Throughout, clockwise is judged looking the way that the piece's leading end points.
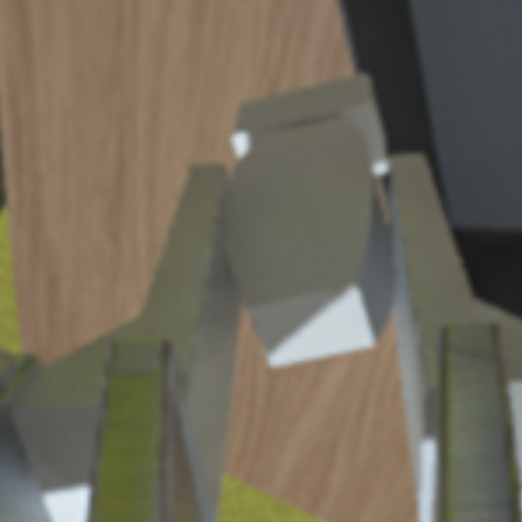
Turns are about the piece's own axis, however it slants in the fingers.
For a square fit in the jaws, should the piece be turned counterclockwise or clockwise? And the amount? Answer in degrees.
12 degrees clockwise
